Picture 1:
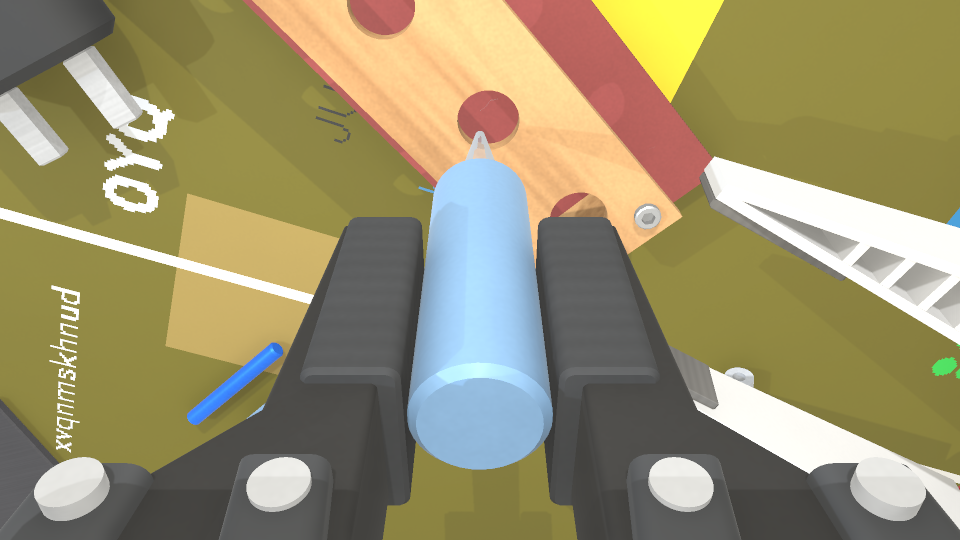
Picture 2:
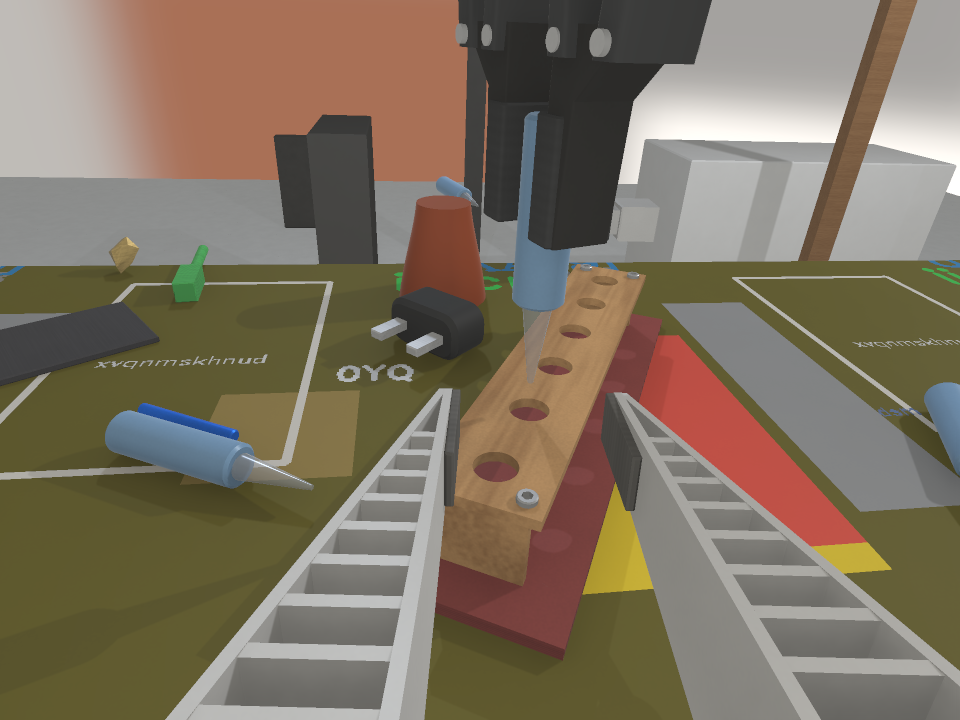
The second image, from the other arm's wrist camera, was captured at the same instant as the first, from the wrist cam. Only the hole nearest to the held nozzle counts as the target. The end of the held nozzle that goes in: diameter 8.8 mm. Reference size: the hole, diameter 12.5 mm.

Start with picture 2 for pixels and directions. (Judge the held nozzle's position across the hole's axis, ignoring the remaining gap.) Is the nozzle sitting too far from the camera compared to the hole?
Yes
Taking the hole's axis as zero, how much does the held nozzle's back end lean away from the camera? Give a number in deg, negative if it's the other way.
0
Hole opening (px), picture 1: (488, 120)
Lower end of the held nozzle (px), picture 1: (480, 135)
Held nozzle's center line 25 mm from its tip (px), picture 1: (480, 195)
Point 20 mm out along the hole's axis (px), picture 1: (489, 162)
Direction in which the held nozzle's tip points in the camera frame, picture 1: [0.00, -0.54, 0.84]
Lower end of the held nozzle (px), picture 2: (530, 381)
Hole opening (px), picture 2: (529, 409)
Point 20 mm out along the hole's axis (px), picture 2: (534, 352)
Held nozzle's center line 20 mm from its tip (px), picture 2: (535, 322)
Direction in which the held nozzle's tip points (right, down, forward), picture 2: [-0.04, 0.87, 0.49]
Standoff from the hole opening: 8.8 mm
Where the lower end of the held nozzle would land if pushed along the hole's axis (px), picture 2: (527, 406)
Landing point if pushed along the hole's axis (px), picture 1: (480, 118)
